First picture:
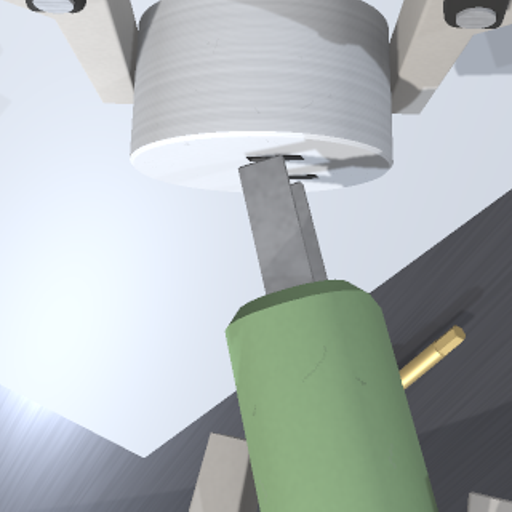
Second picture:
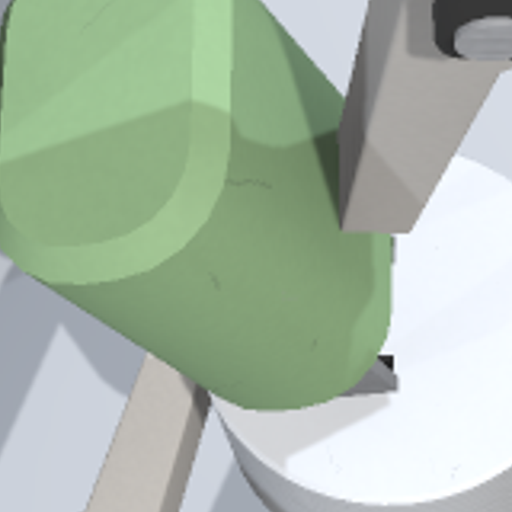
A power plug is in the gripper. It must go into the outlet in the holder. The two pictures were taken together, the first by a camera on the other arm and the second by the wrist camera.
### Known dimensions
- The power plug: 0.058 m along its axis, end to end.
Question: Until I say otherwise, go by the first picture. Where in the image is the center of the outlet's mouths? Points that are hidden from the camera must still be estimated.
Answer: [284, 168]

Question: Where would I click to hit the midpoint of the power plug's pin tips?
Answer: [271, 175]

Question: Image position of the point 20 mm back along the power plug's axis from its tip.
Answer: [305, 313]

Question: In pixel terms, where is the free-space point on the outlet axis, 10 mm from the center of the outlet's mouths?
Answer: [283, 237]

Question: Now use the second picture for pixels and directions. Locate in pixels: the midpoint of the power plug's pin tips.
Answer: [366, 324]

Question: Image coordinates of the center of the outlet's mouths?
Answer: [354, 308]

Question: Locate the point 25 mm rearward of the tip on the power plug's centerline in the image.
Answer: [269, 238]

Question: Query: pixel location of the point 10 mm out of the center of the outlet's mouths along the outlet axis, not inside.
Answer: [346, 265]

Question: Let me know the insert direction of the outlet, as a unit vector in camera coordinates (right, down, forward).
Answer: [0.15, 0.47, 0.87]

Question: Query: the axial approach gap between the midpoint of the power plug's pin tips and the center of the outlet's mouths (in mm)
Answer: 1.4

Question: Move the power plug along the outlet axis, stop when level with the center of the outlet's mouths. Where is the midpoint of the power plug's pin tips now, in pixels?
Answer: [367, 329]

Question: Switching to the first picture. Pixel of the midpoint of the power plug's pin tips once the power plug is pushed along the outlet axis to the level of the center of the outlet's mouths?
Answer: [271, 165]

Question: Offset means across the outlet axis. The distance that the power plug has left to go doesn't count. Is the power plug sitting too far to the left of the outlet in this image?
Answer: Yes

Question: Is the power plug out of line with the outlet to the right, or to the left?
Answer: left

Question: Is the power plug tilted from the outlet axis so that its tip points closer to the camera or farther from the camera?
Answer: farther

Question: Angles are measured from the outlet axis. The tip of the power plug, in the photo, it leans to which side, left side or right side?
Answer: left

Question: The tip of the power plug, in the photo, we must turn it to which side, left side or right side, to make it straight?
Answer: right

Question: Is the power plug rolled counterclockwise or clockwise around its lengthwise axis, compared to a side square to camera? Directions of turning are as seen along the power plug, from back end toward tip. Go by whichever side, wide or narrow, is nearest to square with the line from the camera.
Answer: counterclockwise

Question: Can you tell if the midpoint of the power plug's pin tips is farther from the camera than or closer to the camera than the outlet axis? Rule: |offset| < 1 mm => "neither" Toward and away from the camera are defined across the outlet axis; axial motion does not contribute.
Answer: closer

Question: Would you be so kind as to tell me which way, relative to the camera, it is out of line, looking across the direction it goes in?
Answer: Toward the camera

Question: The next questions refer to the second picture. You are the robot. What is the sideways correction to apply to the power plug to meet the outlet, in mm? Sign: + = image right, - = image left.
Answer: -0.9 mm

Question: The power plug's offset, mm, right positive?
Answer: 0.9 mm

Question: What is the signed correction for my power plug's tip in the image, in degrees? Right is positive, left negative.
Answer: -16°

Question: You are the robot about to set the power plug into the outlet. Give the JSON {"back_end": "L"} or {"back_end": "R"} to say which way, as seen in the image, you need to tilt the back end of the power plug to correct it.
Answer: {"back_end": "R"}
